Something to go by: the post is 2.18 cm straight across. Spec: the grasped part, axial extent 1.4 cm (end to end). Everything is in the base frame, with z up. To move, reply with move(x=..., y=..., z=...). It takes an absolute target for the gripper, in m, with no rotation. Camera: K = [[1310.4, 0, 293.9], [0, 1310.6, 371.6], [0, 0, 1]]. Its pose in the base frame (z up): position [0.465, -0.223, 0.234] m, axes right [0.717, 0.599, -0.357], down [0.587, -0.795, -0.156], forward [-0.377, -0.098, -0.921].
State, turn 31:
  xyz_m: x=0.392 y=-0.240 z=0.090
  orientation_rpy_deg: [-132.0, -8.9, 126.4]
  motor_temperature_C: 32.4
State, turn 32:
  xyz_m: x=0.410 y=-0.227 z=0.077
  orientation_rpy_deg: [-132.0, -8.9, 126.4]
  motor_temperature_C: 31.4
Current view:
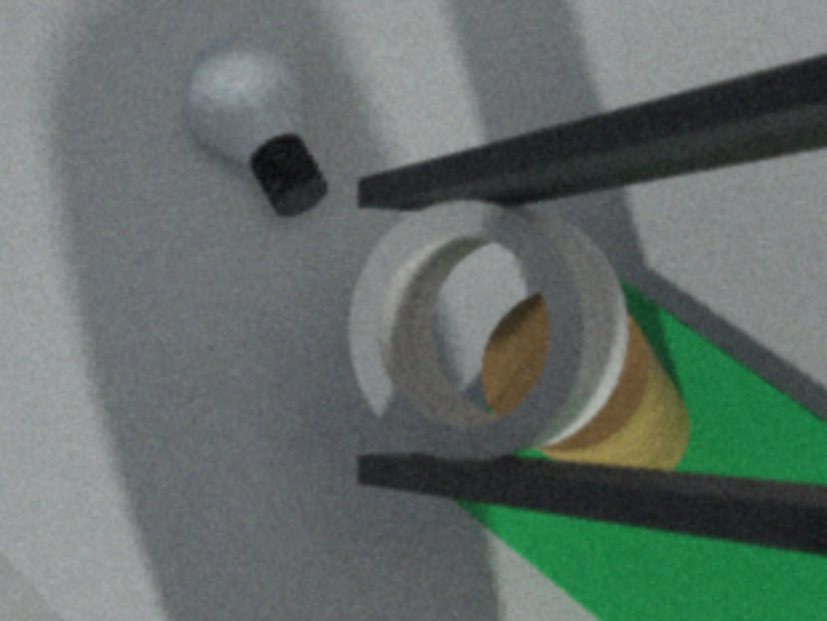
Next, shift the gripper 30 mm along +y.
move(x=0.410, y=-0.197, z=0.077)
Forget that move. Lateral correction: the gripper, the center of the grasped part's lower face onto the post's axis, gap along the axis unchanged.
move(x=0.416, y=-0.227, z=0.077)
